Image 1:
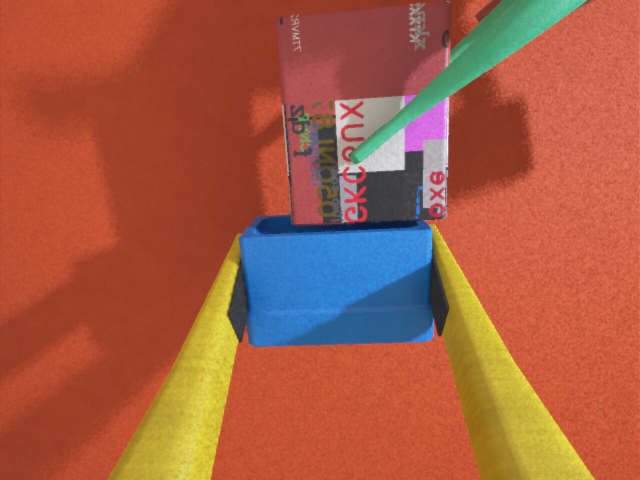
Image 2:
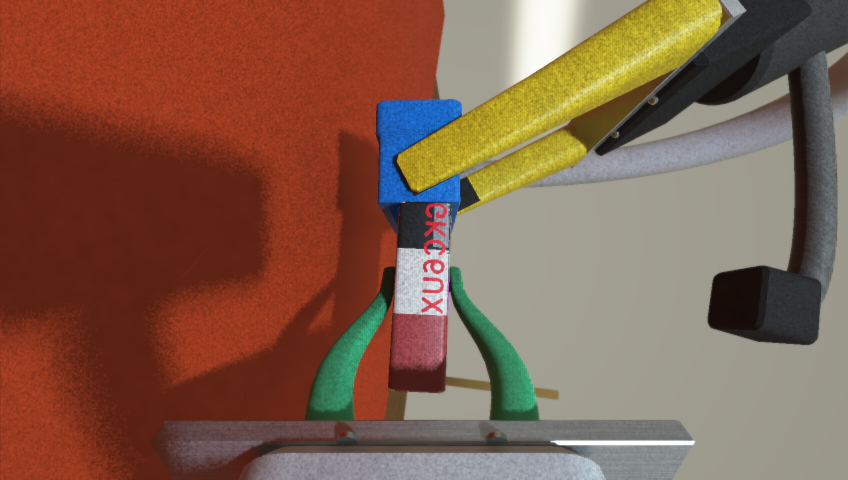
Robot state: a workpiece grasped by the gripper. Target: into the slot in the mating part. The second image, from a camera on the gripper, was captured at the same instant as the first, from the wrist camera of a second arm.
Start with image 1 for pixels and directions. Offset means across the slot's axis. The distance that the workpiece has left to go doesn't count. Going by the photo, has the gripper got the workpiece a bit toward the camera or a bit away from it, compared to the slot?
A bit toward the camera, 1.7 mm.
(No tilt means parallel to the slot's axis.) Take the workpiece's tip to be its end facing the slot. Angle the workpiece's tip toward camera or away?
away
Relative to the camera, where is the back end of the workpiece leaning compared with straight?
Away from the camera
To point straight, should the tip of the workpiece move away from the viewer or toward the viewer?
away
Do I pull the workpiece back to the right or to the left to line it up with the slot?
left
